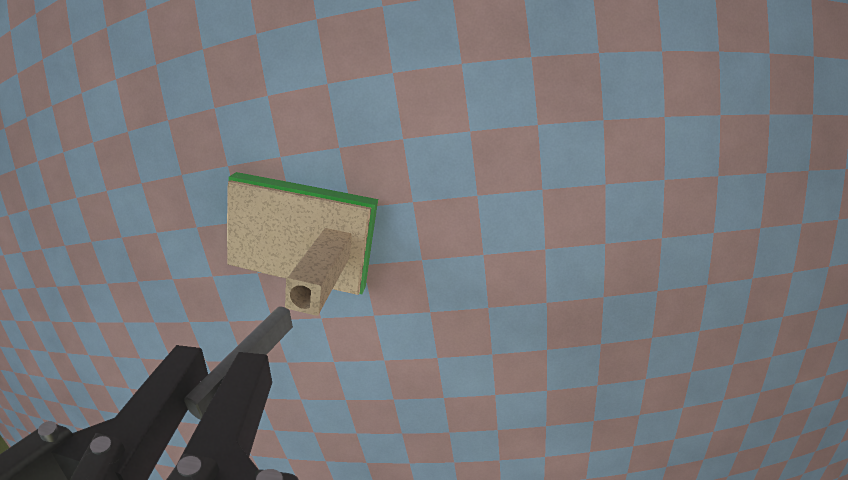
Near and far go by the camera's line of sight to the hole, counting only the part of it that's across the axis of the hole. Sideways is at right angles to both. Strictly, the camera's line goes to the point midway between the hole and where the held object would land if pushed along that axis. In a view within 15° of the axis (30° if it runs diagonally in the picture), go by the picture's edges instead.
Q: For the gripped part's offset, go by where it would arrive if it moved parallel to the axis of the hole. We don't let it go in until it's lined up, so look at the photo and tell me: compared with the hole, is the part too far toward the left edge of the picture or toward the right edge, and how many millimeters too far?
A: Toward the left edge, 1.0 mm
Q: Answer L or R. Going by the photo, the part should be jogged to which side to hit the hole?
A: R
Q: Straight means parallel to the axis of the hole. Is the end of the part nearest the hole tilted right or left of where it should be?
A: right
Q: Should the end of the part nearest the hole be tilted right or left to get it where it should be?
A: left
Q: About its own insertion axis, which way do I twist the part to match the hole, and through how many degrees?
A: Clockwise, through 8.6 degrees.
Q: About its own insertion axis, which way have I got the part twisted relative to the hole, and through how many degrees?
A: Counterclockwise, through 8.6 degrees.
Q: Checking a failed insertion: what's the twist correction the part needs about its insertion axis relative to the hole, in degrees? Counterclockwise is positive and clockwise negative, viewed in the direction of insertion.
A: -8.6°
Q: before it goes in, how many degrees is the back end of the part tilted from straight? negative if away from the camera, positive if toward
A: -13.4°
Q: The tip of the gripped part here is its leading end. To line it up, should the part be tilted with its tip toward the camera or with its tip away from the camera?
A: Tilt it 13.4° with its tip away from the camera.
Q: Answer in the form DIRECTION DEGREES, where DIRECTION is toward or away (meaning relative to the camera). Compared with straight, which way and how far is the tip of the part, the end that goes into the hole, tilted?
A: toward 13.4
